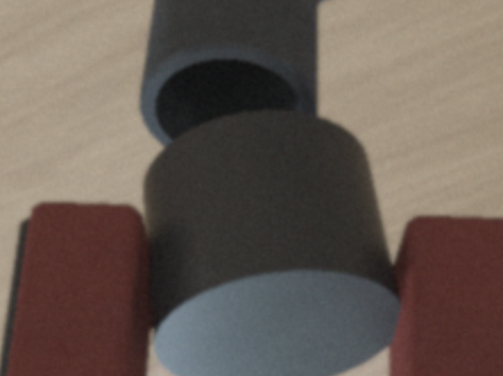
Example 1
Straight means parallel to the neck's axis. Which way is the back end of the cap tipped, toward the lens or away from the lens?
Away from the lens
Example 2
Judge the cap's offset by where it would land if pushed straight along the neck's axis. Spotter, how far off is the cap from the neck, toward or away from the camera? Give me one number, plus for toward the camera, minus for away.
-2.8 mm
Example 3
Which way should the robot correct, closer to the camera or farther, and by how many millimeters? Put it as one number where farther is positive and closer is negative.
-2.8 mm
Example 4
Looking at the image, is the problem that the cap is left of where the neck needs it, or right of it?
It's right of it.
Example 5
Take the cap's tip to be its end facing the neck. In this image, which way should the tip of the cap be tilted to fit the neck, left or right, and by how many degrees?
Right, 9.3 degrees
